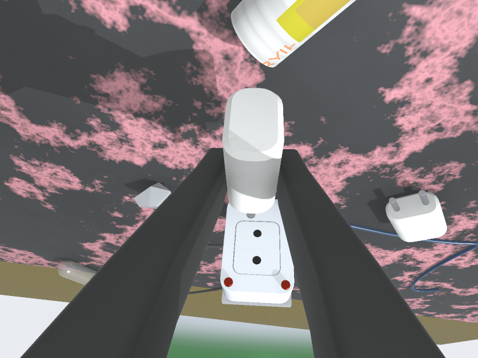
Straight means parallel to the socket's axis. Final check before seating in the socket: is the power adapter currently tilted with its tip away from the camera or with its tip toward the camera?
It is tilted with its tip 2° away from the camera.

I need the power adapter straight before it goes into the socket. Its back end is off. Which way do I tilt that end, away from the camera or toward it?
Away from the camera.

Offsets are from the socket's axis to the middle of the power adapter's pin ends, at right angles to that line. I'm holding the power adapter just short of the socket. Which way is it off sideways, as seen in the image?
Left.

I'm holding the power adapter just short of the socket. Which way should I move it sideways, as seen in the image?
Right.
